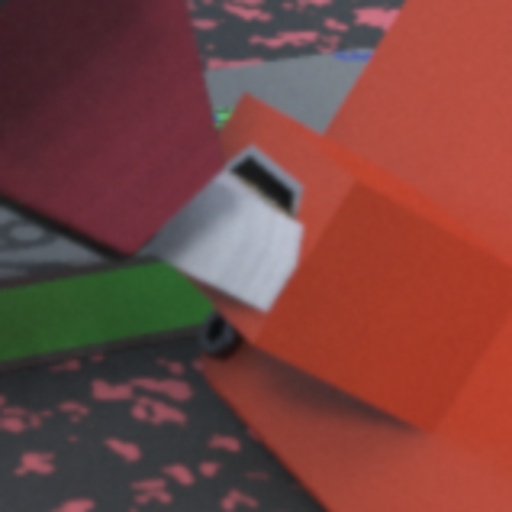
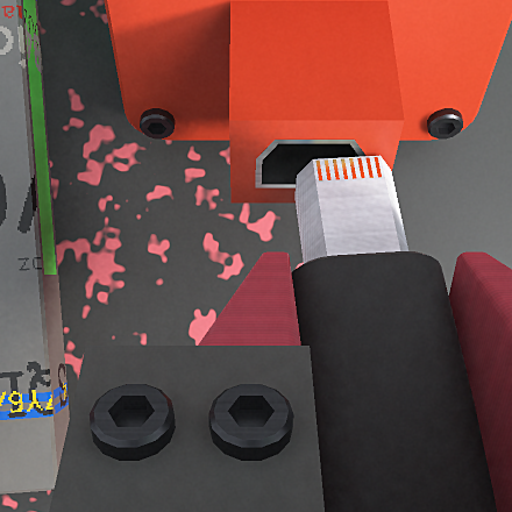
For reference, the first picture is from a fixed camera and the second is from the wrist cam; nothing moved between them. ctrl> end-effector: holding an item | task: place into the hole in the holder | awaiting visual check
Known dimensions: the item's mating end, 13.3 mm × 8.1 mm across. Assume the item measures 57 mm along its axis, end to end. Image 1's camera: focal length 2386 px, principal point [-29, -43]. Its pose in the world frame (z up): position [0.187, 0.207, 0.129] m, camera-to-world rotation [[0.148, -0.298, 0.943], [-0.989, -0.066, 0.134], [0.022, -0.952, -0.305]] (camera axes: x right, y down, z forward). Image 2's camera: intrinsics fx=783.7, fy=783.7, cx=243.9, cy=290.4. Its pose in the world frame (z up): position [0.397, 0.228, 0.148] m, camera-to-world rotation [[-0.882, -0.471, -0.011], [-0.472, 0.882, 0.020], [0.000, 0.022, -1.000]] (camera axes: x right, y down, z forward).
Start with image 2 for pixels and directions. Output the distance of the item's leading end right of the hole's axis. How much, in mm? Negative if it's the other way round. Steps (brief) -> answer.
Leading end at [343, 175], hole at [311, 164]
Gap along the axis ≈ 0.6 mm
Pushed straight in, it lands at [342, 171]
Its miss has a component of 30.5 px right
Scale that way ≈ 7.2 px/mm
Offset = 30.5 / 7.2 = 4.2 mm
Answer: 4.2
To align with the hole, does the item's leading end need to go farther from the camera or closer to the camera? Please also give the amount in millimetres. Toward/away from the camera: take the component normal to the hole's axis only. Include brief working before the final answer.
Image 2: leading end at [343, 175], hole at [311, 164]
Image 1: leading end at [255, 243], hole at [248, 212]
Let g be the gap along the axis, d the offset away from image 2's camera, and s the offset to the right in image 2
s ≈ 4.2 mm
In image 2 it looks 1.8 mm out along the axis: 0.77 g + 0.64 d - 0.02 s = 1.8
In image 1 it looks 2.2 mm across the axis (down is positive): 1.0 d = 2.2
Solving: g = 0.6 mm, d = 2.2 mm
Answer: Closer, 2.2 mm
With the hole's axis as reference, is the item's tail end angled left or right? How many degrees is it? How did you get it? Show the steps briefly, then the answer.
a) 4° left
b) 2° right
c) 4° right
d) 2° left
Leading end at [343, 175]
30 mm back along its center line: [377, 368]
If it were straight, that would be at [359, 369]
The difference has a component of 18.2 px right
At about 8.38 px/mm, that's 18.2 / 8.38 = 2.2 mm
Its tail end leans asin(2.2 / 30) = 4° that way, so its leading end points left
Answer: c
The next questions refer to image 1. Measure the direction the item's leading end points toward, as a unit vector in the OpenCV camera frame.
[0.76, 0.42, 0.50]
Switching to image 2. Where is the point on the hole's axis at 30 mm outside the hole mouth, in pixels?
[322, 359]
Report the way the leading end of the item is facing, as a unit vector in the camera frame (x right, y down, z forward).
[-0.07, -0.85, 0.51]
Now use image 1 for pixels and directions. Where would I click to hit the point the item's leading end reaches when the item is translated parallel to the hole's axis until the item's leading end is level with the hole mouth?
[260, 245]
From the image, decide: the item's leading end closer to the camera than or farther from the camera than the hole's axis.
Closer
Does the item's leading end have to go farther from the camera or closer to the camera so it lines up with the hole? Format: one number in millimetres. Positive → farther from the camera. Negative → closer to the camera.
4.2
